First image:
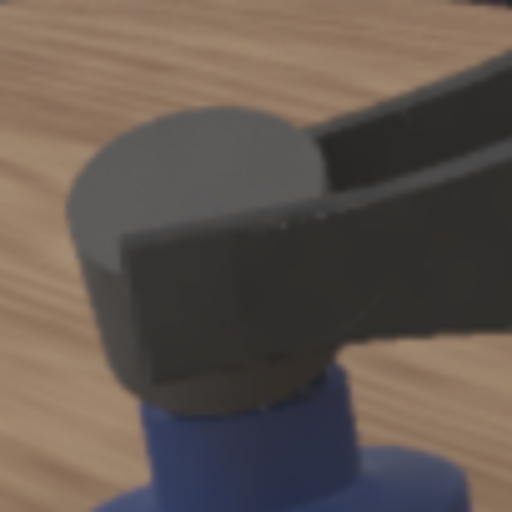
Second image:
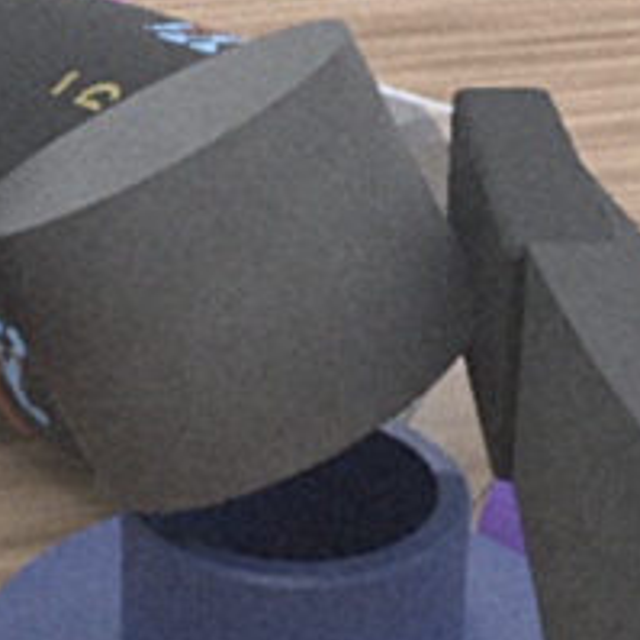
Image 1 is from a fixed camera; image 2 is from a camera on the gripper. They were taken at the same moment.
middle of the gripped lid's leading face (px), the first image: (229, 328)
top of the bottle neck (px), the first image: (242, 385)
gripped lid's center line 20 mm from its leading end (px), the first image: (198, 201)
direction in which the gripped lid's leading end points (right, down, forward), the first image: [0.09, 0.73, 0.68]
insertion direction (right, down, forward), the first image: [0.13, 0.96, 0.25]
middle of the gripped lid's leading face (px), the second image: (292, 389)
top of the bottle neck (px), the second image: (294, 481)
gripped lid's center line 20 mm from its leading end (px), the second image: (162, 145)
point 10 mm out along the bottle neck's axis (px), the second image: (297, 357)
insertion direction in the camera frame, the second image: [0.01, 0.94, 0.35]
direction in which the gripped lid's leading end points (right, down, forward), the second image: [0.47, 0.87, 0.18]
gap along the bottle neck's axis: 7.2 mm
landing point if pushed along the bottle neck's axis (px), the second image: (290, 478)
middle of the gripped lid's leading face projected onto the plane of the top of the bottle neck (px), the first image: (239, 386)
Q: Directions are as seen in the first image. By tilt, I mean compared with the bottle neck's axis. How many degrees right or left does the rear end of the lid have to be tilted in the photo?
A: 3.3° right.
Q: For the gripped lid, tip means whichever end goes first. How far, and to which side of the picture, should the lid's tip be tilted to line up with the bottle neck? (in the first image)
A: 3.3° to the left
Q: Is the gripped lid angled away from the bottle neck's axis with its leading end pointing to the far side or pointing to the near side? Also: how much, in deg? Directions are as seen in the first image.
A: far side, 28.4°
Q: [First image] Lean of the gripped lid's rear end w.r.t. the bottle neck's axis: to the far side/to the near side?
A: near side
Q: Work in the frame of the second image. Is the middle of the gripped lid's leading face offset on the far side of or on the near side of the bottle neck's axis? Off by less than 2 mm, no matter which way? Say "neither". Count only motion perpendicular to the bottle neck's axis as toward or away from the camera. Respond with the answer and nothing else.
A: neither
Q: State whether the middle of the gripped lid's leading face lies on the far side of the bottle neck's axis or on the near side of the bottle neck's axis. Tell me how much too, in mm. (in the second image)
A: far side, 0.4 mm
